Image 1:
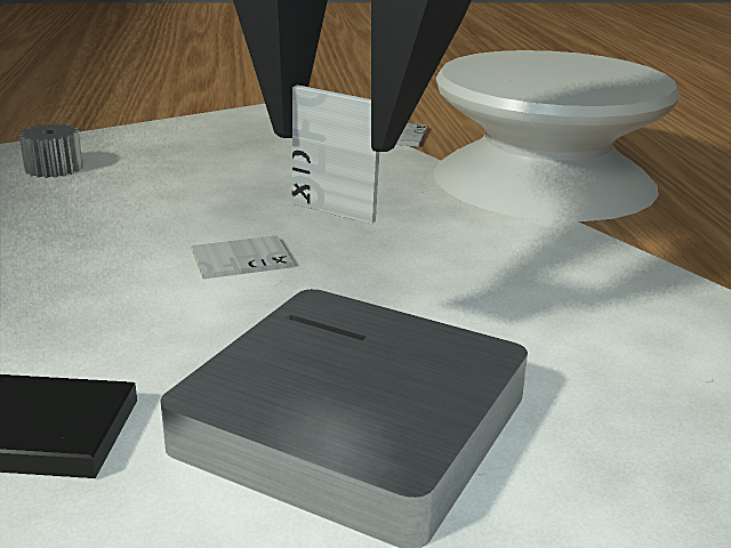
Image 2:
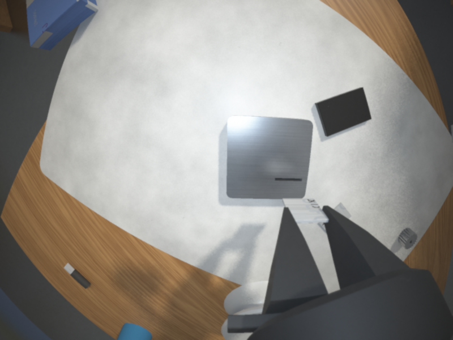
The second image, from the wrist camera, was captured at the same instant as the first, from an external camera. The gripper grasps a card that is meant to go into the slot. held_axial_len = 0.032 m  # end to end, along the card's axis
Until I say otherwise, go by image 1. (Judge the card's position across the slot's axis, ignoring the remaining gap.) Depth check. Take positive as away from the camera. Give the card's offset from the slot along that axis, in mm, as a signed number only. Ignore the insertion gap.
+3
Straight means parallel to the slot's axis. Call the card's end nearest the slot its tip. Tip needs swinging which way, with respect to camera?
Toward the camera.
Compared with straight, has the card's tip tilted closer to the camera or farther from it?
Farther from the camera.
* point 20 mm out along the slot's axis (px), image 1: (325, 261)
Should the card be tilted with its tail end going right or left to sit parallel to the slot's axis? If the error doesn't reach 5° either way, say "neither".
neither
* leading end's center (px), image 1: (333, 212)
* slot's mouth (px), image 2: (288, 179)
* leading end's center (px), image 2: (298, 199)
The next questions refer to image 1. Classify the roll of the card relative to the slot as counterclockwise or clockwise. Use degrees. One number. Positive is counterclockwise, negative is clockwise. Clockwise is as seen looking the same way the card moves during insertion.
1
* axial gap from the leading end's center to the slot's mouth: 33 mm
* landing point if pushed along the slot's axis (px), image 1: (332, 320)
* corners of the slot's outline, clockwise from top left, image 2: (275, 177), (302, 178), (301, 181), (274, 180)
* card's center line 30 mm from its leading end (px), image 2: (309, 219)
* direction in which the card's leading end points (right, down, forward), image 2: [0.08, -0.28, 0.96]
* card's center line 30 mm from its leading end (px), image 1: (336, 101)
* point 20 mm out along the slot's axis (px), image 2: (294, 188)
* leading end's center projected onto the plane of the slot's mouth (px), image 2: (288, 184)
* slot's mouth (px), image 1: (325, 327)
